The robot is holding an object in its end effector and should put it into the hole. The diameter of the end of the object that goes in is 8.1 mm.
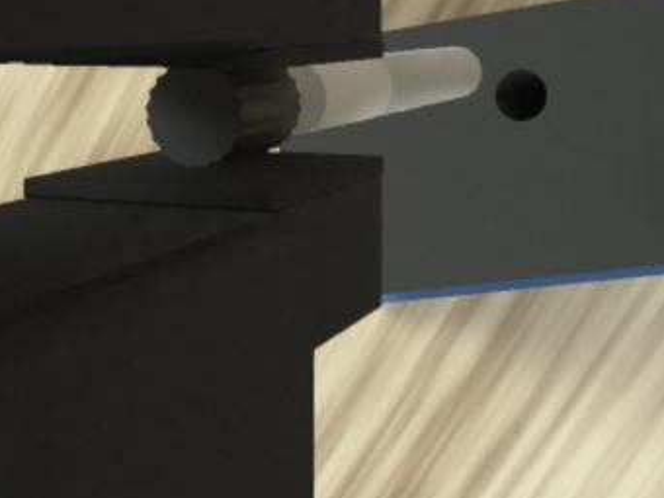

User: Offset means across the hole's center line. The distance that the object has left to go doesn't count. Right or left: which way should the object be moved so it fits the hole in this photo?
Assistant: right
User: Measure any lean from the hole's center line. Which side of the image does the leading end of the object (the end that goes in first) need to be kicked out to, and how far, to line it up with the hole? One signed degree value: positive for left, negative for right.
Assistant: 1.6°
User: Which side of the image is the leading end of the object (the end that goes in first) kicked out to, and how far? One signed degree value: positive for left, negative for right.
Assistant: -1.6°
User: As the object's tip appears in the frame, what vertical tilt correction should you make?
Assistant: Tip tilted down
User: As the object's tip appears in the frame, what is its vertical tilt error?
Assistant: Tip tilted up
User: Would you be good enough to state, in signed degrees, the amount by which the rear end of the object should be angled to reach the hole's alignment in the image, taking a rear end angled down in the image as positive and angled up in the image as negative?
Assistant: -8.7°
